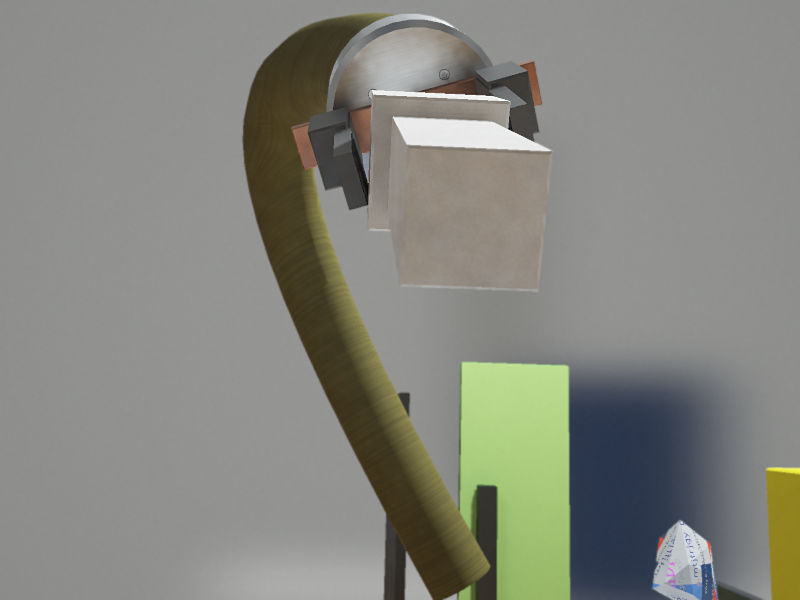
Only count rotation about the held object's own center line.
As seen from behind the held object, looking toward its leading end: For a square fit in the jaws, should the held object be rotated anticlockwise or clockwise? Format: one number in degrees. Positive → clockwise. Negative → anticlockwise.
17.9
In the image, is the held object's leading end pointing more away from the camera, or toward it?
toward
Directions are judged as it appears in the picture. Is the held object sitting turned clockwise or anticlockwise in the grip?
clockwise
